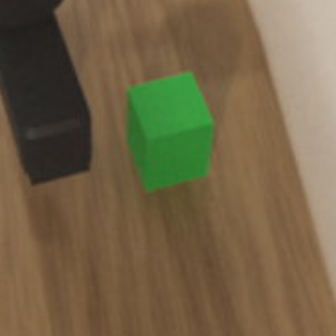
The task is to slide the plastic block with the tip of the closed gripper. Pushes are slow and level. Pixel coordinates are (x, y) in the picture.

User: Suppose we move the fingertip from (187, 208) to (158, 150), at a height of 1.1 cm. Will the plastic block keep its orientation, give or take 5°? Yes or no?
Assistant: No
